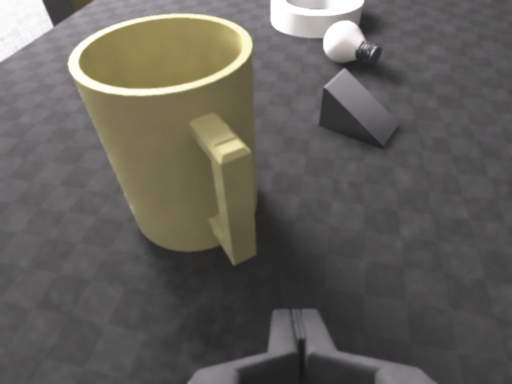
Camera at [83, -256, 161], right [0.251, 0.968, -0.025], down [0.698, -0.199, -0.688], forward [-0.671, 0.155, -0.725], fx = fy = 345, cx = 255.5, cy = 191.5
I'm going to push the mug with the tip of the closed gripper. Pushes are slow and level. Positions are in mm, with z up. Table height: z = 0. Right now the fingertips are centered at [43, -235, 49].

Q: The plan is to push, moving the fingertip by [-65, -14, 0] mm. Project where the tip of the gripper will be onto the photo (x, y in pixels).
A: [218, 196]

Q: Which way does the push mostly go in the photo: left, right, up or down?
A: up

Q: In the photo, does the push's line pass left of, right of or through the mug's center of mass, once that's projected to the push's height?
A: Through it

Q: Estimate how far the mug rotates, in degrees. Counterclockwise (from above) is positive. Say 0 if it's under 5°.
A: 0
